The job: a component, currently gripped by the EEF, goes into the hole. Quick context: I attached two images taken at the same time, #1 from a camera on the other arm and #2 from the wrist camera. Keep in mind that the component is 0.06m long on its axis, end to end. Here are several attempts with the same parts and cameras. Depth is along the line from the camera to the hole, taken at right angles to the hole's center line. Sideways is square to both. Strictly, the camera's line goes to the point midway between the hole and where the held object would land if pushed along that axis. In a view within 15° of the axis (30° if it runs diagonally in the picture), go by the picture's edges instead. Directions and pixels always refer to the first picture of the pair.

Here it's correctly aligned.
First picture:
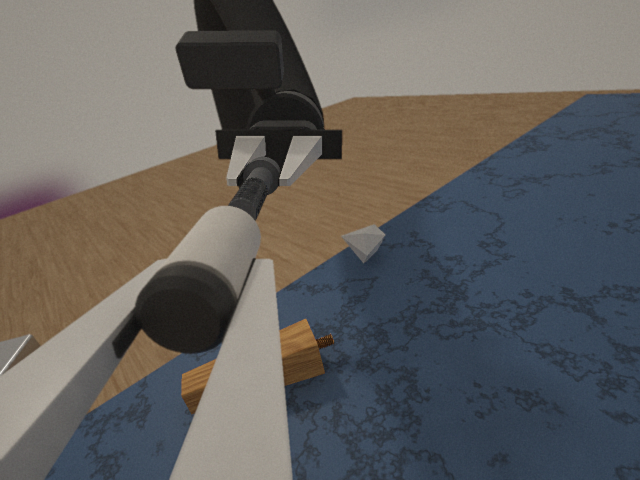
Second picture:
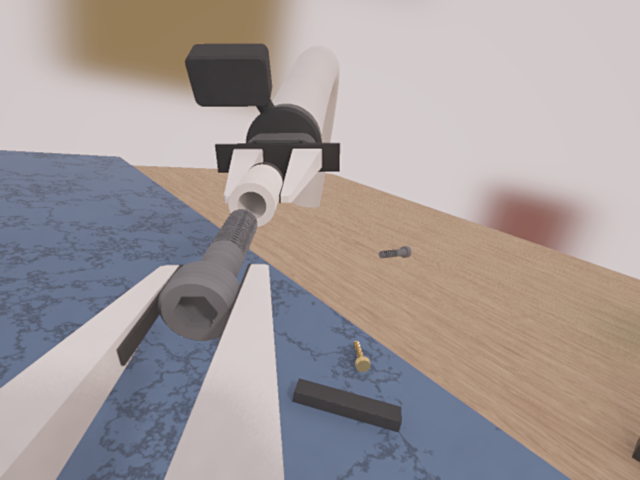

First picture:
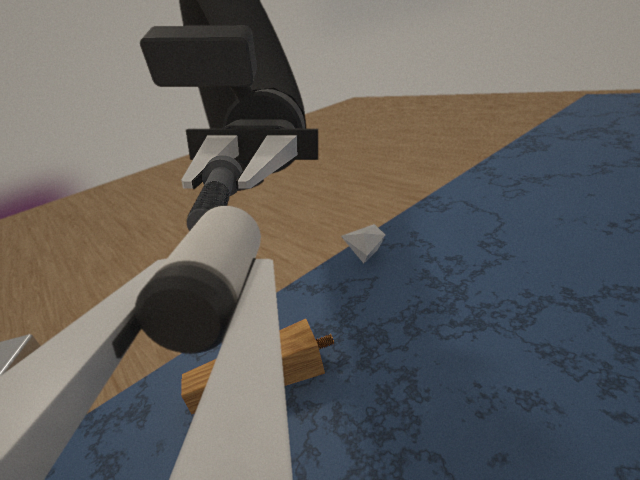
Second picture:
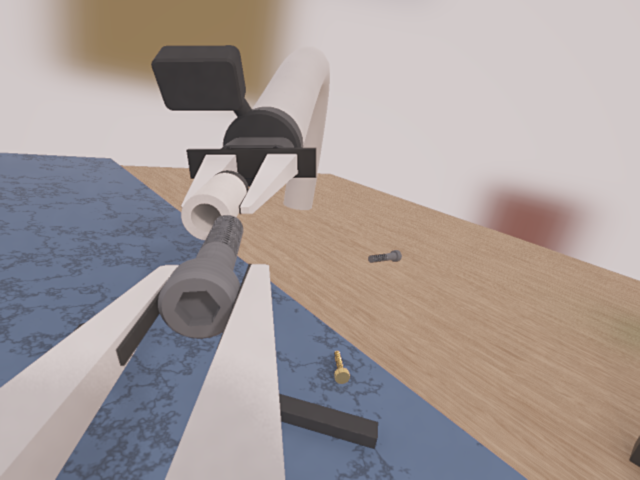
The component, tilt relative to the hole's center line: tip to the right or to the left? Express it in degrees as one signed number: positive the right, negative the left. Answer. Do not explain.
+6
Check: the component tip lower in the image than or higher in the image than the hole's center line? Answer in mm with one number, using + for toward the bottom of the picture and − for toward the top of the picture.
+0.5
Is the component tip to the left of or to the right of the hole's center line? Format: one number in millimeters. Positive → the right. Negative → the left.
-11.7
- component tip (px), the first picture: (203, 224)
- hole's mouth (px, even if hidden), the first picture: (229, 235)
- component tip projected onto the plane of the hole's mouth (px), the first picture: (193, 237)

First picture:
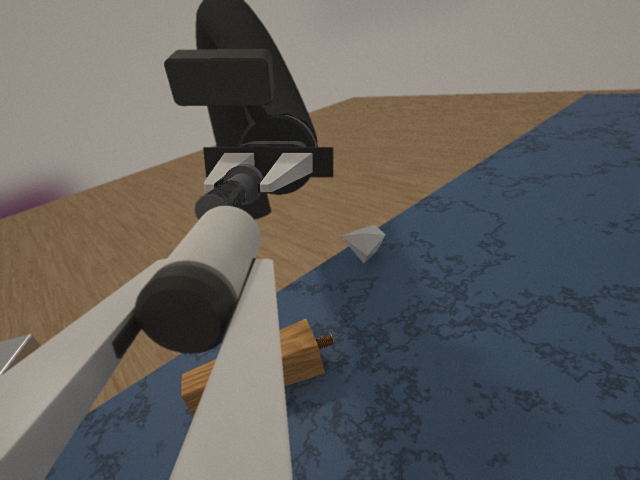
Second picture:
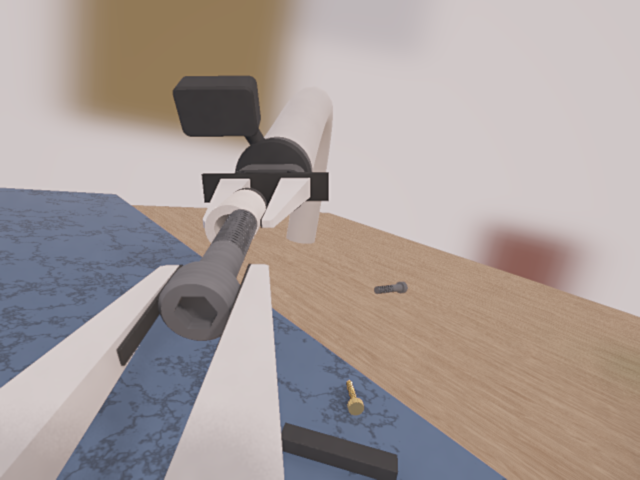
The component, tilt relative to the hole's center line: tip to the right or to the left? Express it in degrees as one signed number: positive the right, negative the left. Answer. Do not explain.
0
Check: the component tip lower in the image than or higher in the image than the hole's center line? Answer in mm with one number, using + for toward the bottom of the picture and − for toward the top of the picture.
-5.2
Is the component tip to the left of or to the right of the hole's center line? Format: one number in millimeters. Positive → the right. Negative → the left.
-7.7
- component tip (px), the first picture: (211, 211)
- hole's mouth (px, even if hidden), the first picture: (229, 235)
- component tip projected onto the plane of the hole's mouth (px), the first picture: (203, 221)
